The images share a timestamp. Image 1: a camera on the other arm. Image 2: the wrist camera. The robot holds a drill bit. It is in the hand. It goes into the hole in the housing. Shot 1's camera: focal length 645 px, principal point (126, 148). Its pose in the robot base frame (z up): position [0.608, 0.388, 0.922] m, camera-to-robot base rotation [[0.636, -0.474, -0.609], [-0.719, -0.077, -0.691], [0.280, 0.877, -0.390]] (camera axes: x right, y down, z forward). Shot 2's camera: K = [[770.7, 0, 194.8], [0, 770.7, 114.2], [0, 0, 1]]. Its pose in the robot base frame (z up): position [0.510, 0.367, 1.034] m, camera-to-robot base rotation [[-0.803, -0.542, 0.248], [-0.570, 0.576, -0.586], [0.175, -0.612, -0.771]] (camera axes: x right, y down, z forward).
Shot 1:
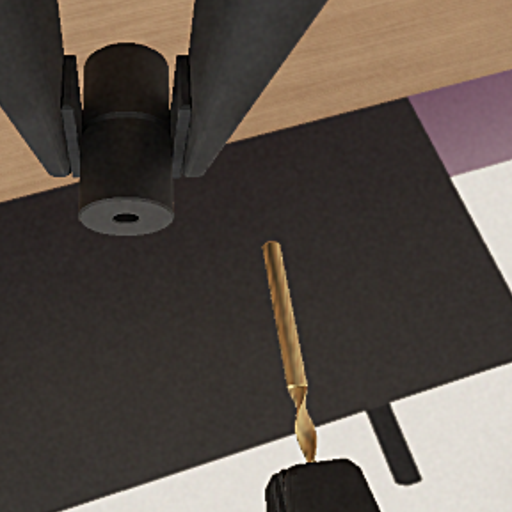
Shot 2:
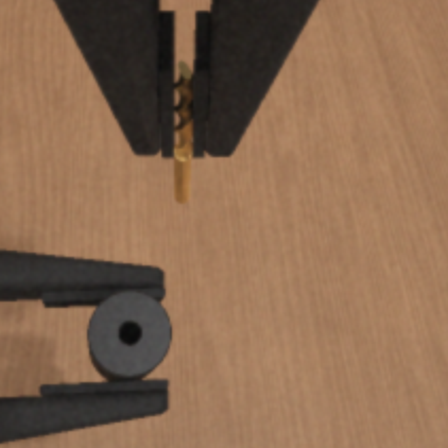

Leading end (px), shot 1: (270, 244)
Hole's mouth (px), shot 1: (126, 219)
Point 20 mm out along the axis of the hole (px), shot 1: (126, 337)
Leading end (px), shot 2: (181, 196)
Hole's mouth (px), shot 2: (129, 332)
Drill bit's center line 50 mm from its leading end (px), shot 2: (184, 94)
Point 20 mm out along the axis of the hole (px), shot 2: (134, 320)
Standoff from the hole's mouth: 0.4 mm
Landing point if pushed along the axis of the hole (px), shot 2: (181, 197)
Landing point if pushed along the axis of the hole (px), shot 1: (270, 242)

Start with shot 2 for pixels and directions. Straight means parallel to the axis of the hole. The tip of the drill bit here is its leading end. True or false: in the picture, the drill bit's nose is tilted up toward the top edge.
False

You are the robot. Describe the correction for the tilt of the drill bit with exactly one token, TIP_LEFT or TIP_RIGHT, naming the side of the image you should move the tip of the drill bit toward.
TIP_LEFT

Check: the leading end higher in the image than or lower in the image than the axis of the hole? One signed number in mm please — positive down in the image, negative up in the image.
-27.6

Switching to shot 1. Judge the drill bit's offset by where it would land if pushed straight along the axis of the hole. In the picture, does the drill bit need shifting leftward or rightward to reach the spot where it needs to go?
It needs shifting leftward.

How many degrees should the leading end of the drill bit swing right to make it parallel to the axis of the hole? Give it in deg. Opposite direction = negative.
3
